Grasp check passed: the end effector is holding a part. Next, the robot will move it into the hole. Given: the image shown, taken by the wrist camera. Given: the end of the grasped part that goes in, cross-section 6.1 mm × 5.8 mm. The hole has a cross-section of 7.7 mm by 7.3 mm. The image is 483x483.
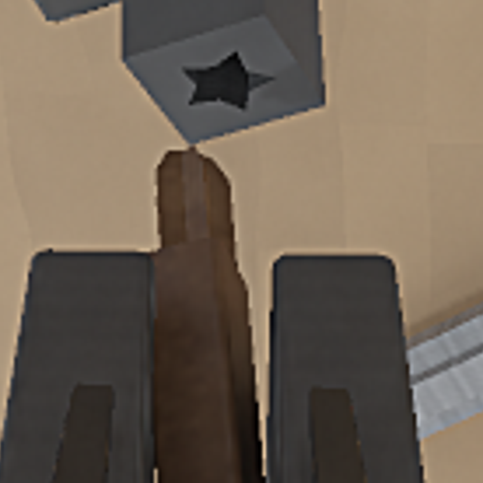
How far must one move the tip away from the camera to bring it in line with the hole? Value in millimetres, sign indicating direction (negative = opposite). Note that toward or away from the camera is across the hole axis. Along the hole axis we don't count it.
-4.2
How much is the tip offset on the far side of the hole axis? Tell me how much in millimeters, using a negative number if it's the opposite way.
4.2
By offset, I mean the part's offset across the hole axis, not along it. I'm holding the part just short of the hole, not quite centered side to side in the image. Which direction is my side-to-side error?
Leftward.
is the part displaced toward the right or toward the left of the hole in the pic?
toward the left
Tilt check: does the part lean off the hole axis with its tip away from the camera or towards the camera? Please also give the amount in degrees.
Away, 1°
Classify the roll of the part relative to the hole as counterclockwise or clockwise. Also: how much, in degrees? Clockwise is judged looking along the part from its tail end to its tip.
Clockwise, 7°
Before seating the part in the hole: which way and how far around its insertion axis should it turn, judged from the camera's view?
counterclockwise 7°
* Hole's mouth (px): (225, 83)
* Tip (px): (187, 158)
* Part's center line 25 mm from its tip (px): (208, 433)
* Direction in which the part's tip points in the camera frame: [-0.08, -0.83, 0.55]
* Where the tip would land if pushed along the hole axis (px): (186, 116)
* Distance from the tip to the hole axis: 5.3 mm
